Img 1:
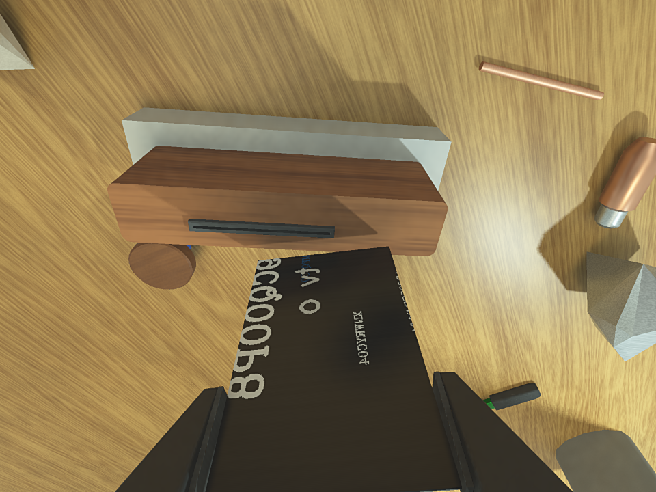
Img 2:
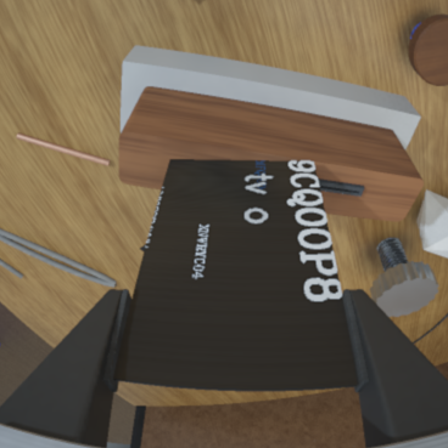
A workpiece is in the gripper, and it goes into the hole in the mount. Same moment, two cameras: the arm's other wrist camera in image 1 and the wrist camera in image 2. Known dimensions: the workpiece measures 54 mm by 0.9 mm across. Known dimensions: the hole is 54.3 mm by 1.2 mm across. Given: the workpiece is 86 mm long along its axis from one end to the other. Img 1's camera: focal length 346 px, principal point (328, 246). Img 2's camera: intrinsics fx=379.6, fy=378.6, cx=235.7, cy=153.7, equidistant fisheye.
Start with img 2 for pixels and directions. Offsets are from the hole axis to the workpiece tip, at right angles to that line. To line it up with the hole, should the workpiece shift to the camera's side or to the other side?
the other side
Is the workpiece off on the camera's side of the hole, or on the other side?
the camera's side
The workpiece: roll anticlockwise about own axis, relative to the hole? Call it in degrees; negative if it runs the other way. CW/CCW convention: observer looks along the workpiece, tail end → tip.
+10.4
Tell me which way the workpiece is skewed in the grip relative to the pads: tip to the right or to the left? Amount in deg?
1.6° right
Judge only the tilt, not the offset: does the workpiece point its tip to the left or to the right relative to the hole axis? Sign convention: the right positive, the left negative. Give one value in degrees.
+0.8
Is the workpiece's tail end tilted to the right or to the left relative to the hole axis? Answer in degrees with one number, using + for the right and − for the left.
-0.8
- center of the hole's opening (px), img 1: (262, 230)
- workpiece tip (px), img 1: (323, 253)
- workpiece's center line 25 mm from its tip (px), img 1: (324, 295)
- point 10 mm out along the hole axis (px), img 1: (258, 244)
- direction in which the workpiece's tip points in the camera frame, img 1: [-0.03, -0.57, 0.82]
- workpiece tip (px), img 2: (241, 160)
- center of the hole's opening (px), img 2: (298, 183)
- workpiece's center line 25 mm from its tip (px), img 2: (240, 205)
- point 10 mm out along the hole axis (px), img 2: (301, 200)
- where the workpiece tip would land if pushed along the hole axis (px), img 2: (241, 157)
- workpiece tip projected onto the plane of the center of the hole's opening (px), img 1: (323, 250)
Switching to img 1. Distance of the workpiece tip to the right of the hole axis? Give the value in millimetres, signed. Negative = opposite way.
+25.5
